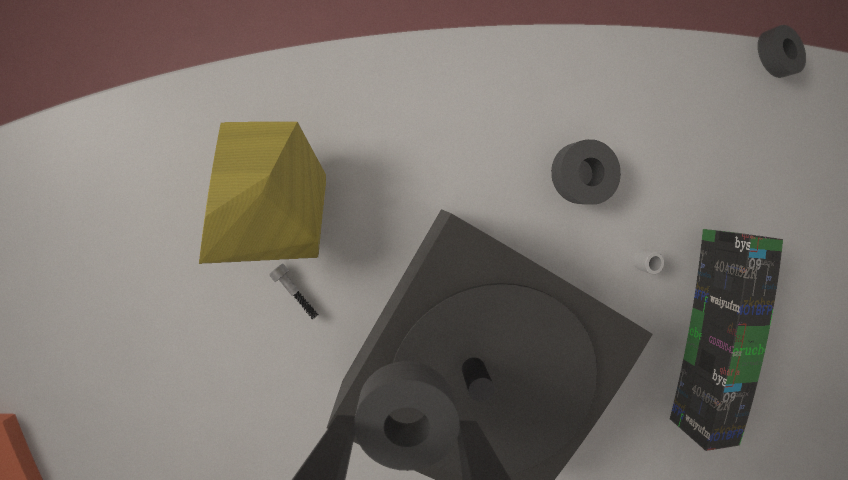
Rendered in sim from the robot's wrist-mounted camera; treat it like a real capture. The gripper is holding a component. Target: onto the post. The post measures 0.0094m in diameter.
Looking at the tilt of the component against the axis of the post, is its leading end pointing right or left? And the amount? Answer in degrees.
0 degrees

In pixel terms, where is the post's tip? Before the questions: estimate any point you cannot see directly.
(481, 390)

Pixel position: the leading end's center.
(406, 405)

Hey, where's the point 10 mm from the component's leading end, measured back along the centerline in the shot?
(406, 418)

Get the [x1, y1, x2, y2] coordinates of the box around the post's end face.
[468, 378, 494, 401]

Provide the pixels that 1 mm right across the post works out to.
2.8

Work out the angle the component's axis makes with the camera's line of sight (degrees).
26

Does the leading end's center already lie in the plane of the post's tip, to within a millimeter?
No

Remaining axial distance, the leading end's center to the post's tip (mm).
8.0 mm

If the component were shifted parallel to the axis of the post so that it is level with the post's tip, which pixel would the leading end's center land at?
(406, 395)
